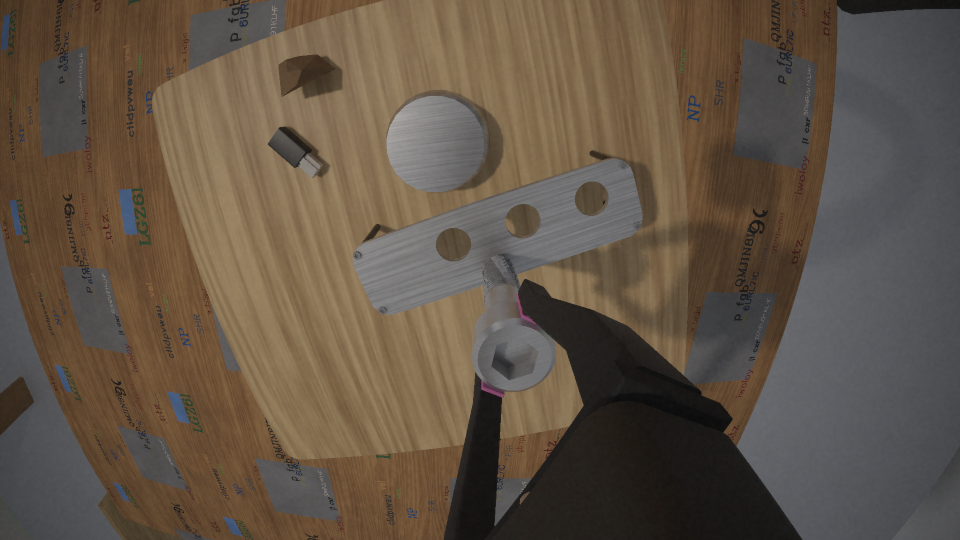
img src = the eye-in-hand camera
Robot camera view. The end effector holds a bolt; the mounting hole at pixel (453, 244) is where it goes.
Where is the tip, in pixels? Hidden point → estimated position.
[498, 270]

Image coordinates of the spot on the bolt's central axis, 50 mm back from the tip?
[503, 299]

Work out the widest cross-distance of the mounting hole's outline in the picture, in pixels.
35 px

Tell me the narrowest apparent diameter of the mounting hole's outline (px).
33 px

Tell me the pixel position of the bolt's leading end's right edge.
[513, 269]

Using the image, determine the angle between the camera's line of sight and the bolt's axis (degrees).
17°

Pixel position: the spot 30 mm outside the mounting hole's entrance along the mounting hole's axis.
[451, 261]

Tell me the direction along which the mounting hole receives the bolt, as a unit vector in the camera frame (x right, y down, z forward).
[-0.03, -0.36, 0.93]

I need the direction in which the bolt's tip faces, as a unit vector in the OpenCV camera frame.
[-0.01, -0.28, 0.96]

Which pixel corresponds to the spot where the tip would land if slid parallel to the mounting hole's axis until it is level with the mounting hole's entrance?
[497, 266]

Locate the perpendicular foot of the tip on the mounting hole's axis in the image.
[453, 248]

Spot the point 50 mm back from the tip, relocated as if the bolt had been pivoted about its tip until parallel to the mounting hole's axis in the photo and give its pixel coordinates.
[505, 307]

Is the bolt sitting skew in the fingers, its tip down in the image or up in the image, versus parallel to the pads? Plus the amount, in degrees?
0°

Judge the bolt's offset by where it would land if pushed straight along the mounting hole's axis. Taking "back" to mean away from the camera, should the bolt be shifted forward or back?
forward

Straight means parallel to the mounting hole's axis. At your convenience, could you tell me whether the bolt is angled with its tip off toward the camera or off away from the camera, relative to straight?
Away

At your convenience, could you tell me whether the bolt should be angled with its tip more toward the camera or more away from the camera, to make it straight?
Toward
